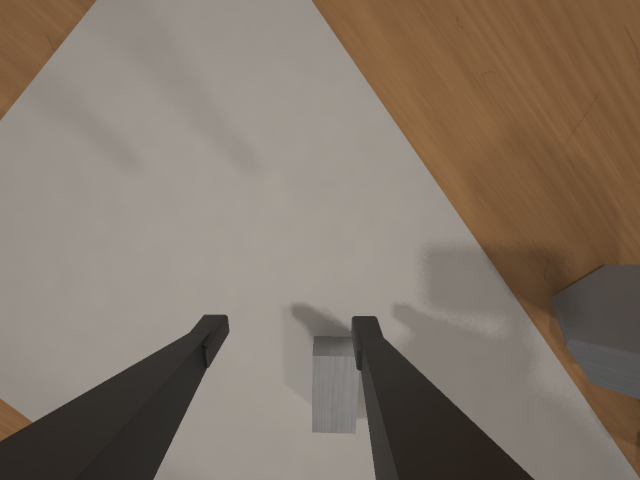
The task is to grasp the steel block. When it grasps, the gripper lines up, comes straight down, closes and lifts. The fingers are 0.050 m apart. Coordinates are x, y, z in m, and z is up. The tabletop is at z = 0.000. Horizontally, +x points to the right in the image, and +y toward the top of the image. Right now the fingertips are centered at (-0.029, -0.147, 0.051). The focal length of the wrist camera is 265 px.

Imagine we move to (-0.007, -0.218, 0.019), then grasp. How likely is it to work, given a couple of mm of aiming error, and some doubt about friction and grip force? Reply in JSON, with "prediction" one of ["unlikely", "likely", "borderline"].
{"prediction": "borderline"}

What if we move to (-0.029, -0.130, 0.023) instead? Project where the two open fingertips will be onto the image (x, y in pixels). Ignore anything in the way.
(246, 260) and (347, 261)

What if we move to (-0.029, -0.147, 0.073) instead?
(205, 362) and (357, 364)

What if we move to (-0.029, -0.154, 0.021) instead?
(250, 301) and (345, 302)

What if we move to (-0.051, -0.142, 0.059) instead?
(164, 323) and (295, 324)
